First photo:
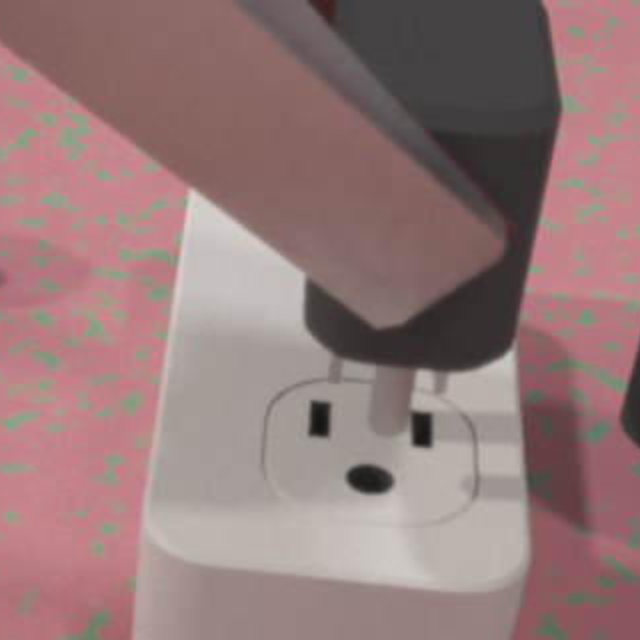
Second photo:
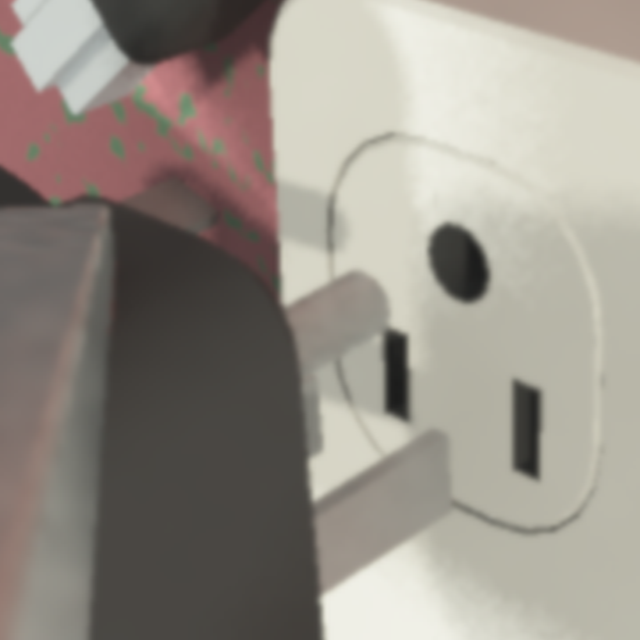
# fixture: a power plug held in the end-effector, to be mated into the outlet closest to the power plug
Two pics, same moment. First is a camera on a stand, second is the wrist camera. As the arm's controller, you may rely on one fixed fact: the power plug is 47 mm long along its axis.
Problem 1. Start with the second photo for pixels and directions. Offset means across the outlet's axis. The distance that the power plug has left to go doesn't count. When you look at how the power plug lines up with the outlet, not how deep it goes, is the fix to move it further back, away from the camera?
No

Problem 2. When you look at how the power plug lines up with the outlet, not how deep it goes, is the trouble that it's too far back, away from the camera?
Yes

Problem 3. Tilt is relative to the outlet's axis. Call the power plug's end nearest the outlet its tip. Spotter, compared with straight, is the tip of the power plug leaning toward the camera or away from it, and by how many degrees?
Toward the camera, 2°

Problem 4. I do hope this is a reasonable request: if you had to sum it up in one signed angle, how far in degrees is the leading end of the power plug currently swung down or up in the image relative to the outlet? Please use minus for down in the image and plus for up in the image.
+2°
